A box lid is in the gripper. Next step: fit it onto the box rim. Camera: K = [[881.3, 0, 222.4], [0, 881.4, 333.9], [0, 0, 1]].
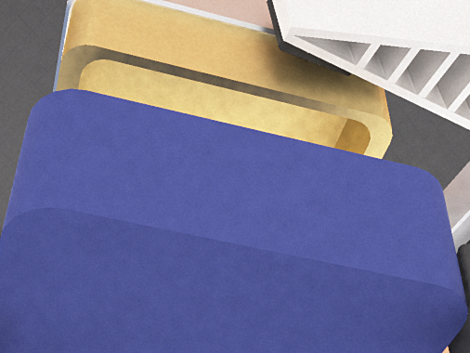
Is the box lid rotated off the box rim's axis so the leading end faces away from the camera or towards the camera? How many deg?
1° towards
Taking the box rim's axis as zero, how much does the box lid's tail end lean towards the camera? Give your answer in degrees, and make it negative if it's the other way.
-1
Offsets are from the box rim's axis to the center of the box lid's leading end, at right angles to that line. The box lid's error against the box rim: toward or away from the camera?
Toward
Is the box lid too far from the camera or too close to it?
Too close to the camera, by 5.2 mm.
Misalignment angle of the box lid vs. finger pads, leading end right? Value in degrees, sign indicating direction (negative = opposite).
+1
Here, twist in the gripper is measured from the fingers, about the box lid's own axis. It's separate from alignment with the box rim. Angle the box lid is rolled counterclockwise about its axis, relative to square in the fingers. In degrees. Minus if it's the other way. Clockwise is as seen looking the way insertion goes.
-18
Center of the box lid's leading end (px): [222, 219]
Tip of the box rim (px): [214, 155]
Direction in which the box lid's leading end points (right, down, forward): [0.01, -0.79, 0.62]
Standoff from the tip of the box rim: 21.7 mm
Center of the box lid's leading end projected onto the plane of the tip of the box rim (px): [223, 130]
